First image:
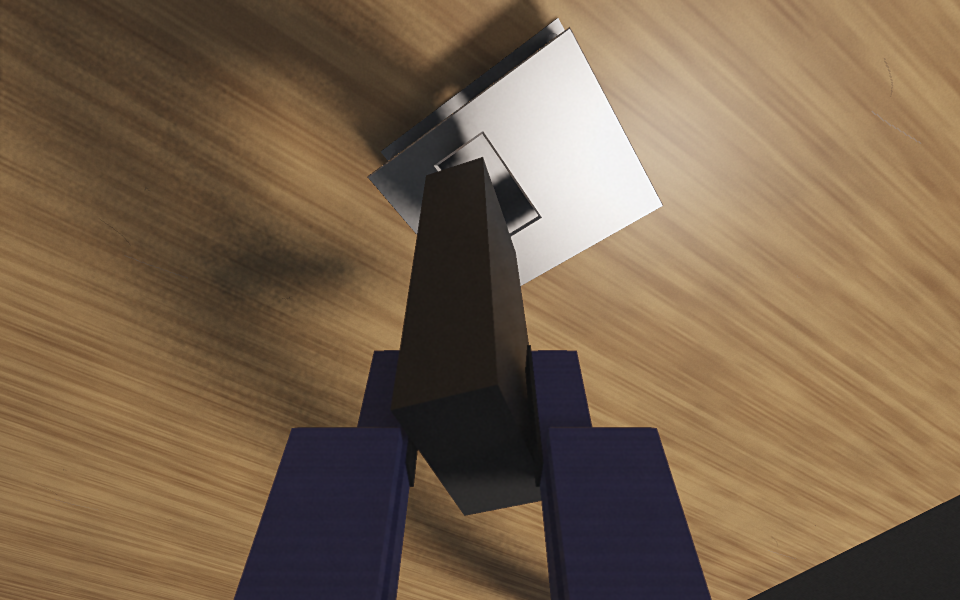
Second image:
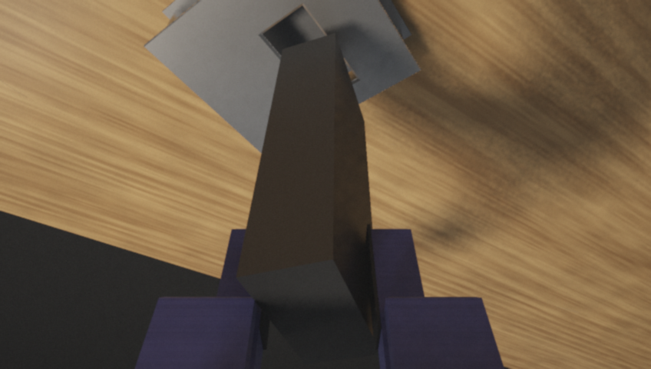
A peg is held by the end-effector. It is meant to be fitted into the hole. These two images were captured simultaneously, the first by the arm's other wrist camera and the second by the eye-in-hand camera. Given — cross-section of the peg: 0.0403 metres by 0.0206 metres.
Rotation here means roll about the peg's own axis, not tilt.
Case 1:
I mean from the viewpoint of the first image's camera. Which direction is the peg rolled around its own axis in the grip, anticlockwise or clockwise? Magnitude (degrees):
anticlockwise, 18°
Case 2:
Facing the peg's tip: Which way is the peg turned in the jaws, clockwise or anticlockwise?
clockwise
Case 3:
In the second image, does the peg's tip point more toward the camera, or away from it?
away
